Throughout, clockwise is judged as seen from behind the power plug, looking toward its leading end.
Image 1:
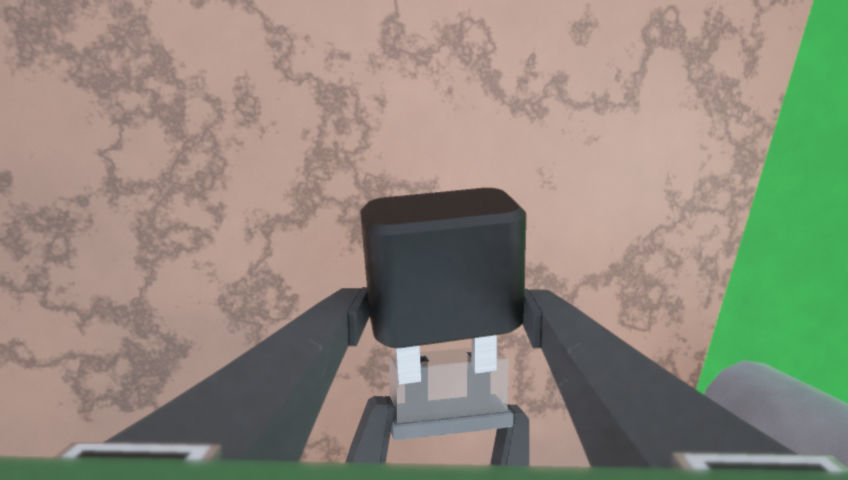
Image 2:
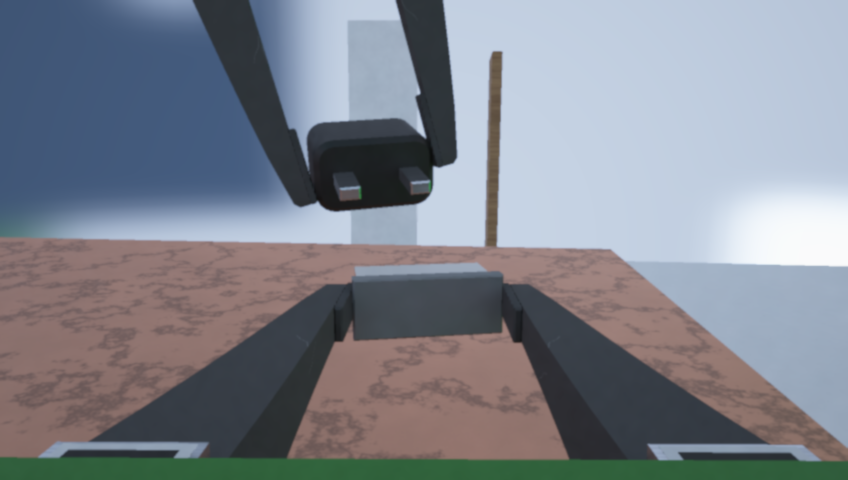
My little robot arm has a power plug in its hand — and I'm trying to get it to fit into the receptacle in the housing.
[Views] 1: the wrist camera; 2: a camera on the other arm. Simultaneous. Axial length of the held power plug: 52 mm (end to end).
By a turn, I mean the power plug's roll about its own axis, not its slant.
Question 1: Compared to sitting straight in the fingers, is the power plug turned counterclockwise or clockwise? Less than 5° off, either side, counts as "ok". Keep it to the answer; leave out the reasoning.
counterclockwise
